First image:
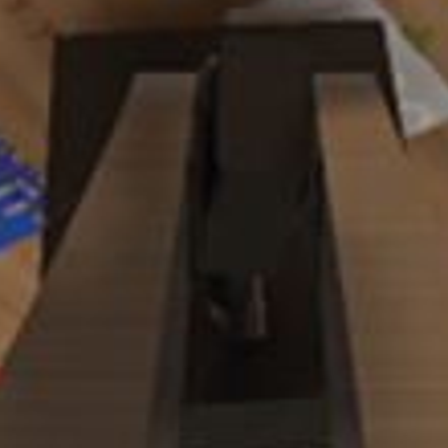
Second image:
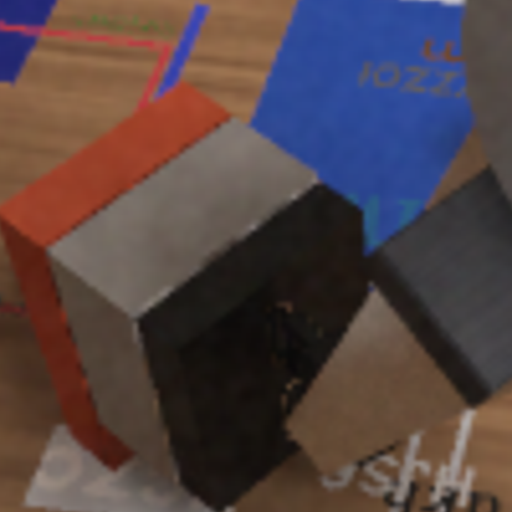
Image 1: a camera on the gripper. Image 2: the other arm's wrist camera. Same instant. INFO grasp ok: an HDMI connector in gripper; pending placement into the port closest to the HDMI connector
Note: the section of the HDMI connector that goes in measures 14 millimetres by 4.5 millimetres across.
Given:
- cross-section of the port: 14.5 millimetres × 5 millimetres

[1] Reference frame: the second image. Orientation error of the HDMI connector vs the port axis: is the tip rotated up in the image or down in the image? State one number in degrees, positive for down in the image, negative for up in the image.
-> -8
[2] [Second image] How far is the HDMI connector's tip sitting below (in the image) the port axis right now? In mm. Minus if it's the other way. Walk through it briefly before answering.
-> Tip at (295, 336), port at (282, 331)
Gap along the axis ≈ 2.5 mm
Pushed straight in, it lands at (285, 329)
Its miss has a component of 3.1 px up in the image
Scale that way ≈ 5.49 px/mm
Offset = 3.1 / 5.49 = 0.6 mm
=> -0.6
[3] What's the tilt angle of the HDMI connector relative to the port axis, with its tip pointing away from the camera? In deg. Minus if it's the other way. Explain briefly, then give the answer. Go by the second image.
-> If it were straight, the HDMI connector would be seen about 59° from end-on
It's seen about 55° from end-on
Its rear end leans 59 - 55 = 4° towards the camera, so its tip points away from the camera
=> 4
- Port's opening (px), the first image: (233, 271)
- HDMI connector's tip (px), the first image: (226, 257)
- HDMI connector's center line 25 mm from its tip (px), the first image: (262, 109)
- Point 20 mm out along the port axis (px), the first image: (232, 157)
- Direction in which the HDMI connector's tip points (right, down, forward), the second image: [-0.62, -0.62, 0.47]
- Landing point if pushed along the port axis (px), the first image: (226, 270)
